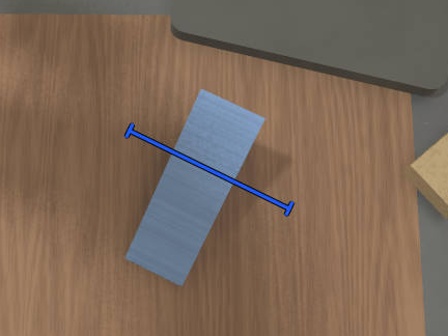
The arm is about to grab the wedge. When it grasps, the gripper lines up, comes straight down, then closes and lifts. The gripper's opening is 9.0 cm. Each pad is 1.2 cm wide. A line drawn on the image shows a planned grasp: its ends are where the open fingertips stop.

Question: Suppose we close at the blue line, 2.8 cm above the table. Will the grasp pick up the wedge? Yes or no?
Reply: Yes
